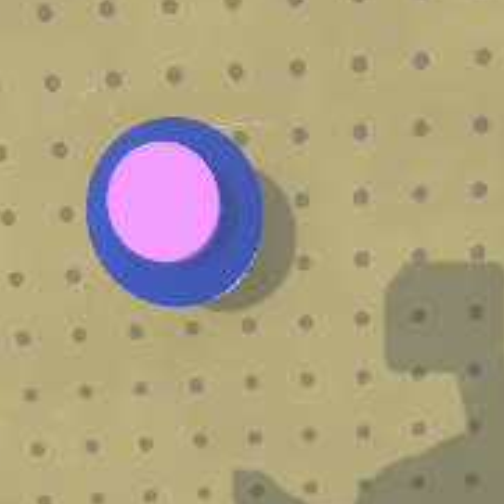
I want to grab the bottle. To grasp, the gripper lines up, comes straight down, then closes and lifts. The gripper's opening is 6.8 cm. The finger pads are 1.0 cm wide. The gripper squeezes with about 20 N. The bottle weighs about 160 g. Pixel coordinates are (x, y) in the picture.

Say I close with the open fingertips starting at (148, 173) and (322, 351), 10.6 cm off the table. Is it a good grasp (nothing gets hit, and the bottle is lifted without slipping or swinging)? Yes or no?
No
